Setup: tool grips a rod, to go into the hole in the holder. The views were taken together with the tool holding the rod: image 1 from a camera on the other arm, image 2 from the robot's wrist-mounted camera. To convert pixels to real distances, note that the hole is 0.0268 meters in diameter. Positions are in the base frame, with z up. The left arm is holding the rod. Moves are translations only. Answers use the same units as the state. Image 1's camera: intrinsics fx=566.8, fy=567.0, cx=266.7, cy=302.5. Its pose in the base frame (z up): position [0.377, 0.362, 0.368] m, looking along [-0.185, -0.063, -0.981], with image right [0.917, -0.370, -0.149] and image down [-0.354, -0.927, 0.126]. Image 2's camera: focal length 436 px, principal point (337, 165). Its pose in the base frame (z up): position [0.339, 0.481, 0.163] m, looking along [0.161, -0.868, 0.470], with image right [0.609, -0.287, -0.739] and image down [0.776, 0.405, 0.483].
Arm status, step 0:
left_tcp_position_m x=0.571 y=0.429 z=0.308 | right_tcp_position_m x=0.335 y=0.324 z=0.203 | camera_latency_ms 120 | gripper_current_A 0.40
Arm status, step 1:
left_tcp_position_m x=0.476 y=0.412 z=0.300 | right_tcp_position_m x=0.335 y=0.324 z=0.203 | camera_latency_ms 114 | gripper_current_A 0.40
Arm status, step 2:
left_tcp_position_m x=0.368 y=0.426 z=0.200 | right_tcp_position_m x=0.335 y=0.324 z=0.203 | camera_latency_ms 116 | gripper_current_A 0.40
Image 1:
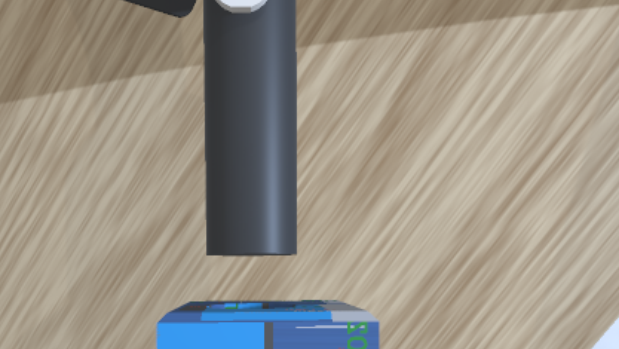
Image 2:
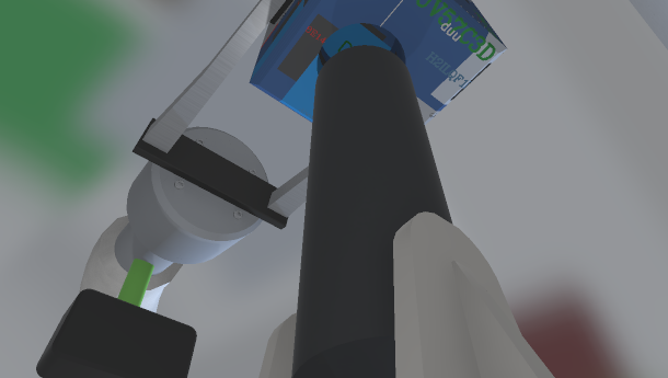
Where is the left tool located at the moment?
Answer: x=0.368 y=0.426 z=0.200

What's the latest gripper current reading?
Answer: 0.40 A

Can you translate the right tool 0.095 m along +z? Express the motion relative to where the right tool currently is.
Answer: x=0.000 y=0.000 z=0.095
